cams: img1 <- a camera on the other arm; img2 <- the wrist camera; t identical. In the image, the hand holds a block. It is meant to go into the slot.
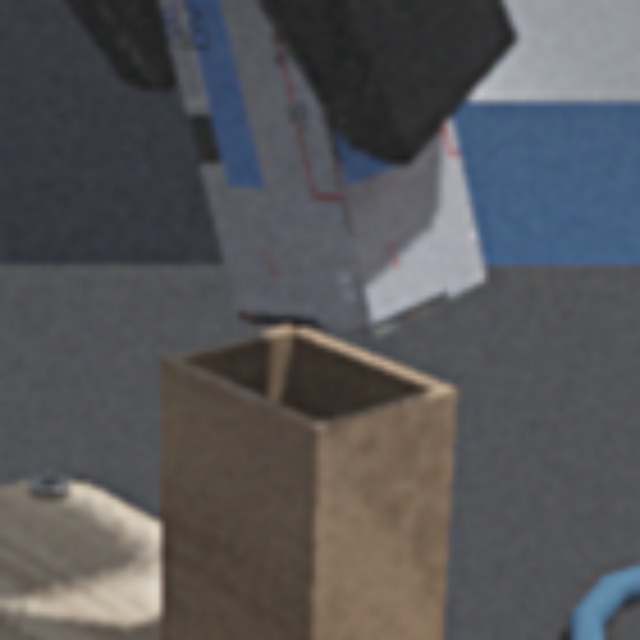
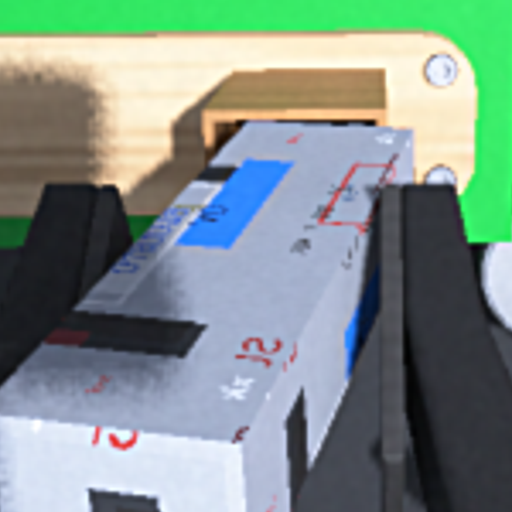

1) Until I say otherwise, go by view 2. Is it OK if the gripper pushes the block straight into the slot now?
Not yet. Tilt the block's tail end 12 deg to the right and 8 deg toward the top of the picture, pivoting on its tip. Move the block 5.3 mm to the left and 2.1 mm toward the bottom of the picture. Then slide it straight in.
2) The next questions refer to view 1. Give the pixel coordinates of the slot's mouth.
[306, 373]
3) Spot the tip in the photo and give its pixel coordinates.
[361, 308]
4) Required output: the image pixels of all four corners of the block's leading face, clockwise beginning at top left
[253, 324], [345, 284], [473, 292], [378, 335]
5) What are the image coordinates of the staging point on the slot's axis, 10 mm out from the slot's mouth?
[308, 276]
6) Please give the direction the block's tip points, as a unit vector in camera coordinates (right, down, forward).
[0.24, 0.94, 0.26]
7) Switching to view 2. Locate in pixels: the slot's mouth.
[297, 175]
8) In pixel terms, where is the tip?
[335, 173]
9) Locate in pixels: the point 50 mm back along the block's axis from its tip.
[194, 387]
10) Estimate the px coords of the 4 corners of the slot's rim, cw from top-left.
[213, 120], [377, 119], [378, 229], [218, 230]
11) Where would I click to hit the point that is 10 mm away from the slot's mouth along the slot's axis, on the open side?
[291, 195]
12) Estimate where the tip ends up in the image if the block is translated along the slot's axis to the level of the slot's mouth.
[337, 160]
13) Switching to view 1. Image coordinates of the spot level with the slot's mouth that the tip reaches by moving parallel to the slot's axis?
[358, 384]
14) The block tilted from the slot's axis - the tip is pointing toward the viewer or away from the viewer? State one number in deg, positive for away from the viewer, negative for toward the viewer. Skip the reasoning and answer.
-4
